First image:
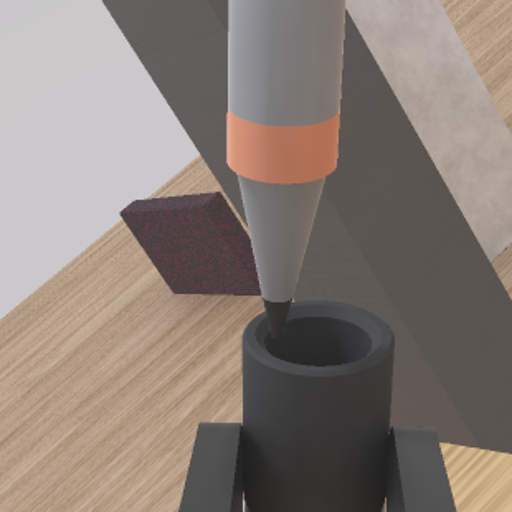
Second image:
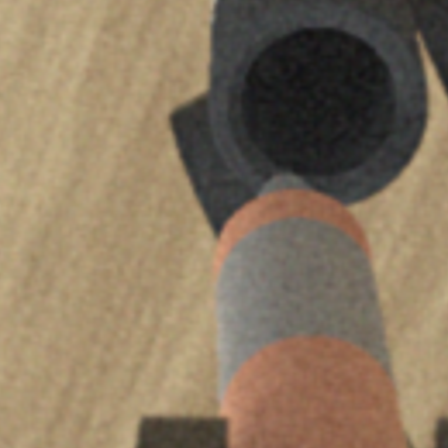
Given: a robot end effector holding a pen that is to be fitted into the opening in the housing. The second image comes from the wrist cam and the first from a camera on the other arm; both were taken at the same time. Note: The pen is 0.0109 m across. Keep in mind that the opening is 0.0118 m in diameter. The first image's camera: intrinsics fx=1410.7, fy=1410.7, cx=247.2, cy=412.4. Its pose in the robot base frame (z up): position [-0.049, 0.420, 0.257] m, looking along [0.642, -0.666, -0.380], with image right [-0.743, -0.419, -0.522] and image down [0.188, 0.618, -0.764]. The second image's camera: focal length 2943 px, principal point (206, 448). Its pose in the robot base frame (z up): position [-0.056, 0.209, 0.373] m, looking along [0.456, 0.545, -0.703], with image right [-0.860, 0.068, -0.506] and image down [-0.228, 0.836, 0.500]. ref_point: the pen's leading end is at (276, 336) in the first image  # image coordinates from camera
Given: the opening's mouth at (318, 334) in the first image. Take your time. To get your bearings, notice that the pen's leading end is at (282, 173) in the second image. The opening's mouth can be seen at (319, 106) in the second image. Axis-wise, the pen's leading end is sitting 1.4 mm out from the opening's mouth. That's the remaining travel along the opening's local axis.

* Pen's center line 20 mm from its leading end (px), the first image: (281, 161)
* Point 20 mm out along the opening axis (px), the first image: (323, 162)
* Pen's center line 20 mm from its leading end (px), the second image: (293, 264)
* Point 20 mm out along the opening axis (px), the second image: (326, 192)
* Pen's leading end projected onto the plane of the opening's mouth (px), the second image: (282, 167)
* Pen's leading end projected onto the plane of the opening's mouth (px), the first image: (276, 347)
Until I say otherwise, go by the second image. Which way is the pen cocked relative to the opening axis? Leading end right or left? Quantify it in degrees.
1 degree left
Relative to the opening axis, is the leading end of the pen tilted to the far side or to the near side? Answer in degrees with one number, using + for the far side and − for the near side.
0
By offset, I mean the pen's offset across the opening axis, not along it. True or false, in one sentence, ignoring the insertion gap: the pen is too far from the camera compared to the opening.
True, it is too far from the camera.
